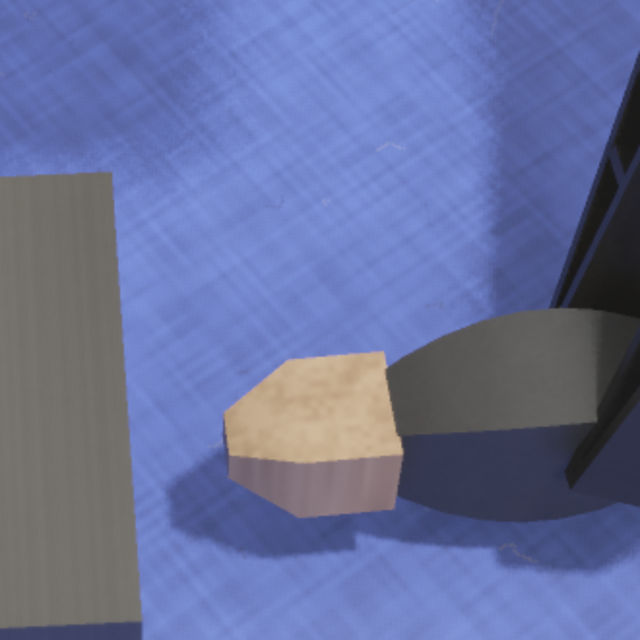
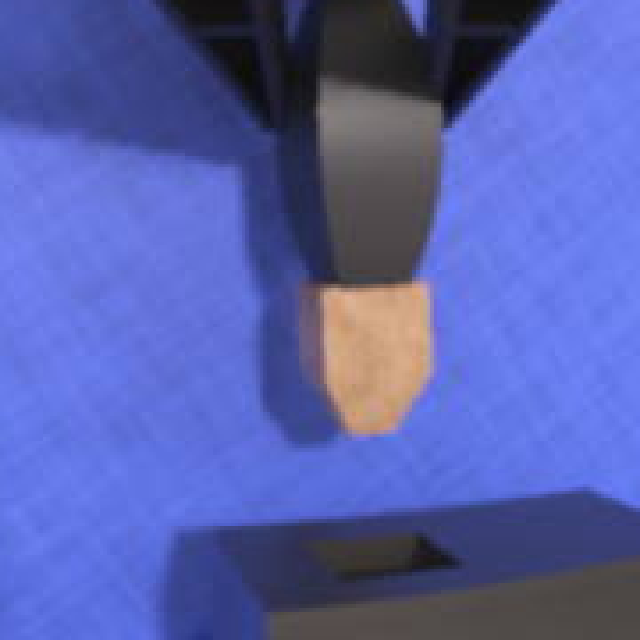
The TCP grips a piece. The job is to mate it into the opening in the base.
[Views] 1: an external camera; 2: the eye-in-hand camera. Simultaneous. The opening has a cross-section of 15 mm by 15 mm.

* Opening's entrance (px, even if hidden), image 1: (120,366)
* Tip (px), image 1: (225,445)
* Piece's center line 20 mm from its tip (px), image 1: (389,430)
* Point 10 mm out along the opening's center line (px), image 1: (206,362)
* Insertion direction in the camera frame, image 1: [-1.00, 0.05, -0.01]
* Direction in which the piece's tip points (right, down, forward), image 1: [-1.00, 0.09, -0.03]
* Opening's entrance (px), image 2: (382,555)
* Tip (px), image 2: (366,430)
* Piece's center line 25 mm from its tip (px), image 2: (358,243)
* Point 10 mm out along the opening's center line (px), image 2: (382,476)
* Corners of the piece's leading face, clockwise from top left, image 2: (339,428), (380,423), (394,431), (351,436)
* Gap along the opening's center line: 1.25 cm
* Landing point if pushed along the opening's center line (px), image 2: (366,519)
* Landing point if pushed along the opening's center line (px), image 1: (122,450)
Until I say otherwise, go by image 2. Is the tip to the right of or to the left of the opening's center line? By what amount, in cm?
0.20 cm left
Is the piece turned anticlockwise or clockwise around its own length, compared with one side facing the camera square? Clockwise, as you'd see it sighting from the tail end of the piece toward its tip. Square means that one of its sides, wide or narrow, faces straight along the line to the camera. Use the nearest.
Anticlockwise
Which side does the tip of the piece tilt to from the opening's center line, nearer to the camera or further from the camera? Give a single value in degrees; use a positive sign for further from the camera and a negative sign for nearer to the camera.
1
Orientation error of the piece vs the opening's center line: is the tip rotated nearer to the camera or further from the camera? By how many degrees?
1 degree further
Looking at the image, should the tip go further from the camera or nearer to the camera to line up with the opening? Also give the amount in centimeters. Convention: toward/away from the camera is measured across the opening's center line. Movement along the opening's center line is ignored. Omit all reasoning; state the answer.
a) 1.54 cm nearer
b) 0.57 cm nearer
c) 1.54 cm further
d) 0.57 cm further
a
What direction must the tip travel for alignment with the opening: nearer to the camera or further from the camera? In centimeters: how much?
1.54 cm nearer
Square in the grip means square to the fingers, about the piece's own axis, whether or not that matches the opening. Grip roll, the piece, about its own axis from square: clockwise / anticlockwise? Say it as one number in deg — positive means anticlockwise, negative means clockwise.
17
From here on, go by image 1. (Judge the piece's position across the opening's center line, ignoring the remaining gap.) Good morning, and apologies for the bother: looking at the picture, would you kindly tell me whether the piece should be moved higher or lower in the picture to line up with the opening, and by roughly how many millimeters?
Higher, by 9.9 mm
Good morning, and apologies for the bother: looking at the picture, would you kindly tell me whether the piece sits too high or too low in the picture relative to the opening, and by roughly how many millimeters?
Too low, by 9.9 mm
